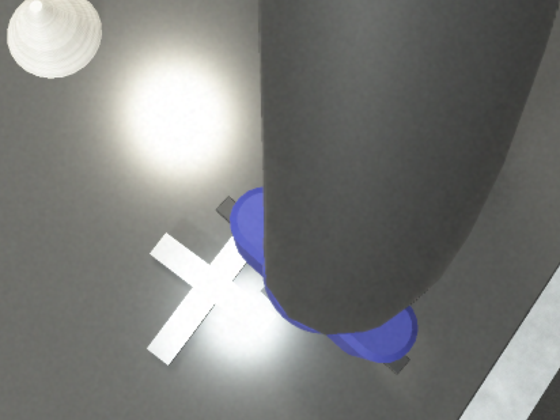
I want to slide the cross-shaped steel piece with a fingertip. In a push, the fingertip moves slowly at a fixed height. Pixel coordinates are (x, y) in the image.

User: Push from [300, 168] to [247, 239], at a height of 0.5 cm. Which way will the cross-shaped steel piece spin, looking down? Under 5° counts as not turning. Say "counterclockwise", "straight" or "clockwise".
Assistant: straight
